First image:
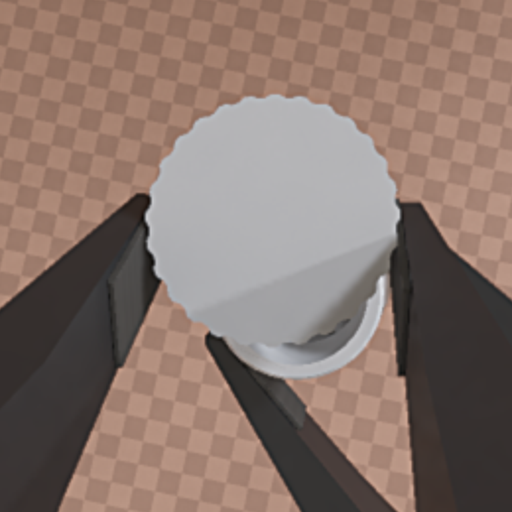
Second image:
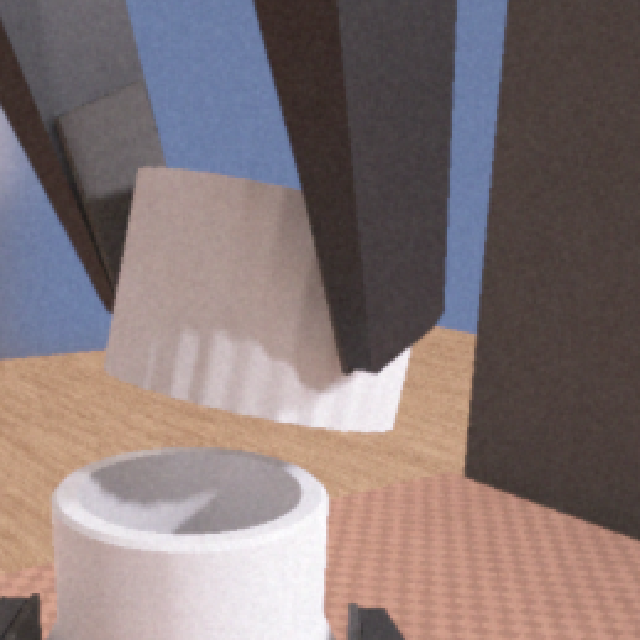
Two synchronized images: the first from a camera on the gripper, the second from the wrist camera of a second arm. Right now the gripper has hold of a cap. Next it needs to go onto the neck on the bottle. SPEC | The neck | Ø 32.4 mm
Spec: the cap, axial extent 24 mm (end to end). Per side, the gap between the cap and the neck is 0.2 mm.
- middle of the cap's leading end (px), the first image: [281, 233]
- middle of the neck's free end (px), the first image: [297, 293]
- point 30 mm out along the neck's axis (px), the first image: [286, 336]
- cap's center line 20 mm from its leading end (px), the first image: [275, 218]
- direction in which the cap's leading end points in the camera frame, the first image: [-0.05, 0.27, 0.96]
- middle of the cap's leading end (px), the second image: [249, 396]
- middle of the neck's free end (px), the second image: [191, 489]
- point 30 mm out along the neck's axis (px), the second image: [190, 230]
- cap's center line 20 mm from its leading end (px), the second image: [281, 237]
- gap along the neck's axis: 8.6 mm
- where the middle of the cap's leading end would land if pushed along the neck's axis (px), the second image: [248, 460]
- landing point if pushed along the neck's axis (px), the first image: [284, 227]
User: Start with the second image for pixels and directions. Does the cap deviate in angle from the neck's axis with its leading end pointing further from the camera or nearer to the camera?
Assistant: nearer
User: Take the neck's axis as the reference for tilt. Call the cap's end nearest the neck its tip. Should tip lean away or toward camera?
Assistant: away
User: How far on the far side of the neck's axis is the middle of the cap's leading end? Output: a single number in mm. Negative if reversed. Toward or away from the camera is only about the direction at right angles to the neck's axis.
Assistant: +10.4
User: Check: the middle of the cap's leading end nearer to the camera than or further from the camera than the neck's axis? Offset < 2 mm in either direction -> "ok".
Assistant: further
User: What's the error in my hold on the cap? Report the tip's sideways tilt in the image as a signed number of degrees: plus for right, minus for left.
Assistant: -11°
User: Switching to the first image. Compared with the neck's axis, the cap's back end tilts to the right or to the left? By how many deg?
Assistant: right, 1°
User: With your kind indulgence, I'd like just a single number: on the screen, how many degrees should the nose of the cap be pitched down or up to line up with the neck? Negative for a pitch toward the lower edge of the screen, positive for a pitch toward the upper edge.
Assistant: +14°
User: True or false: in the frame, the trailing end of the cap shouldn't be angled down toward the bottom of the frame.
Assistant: False
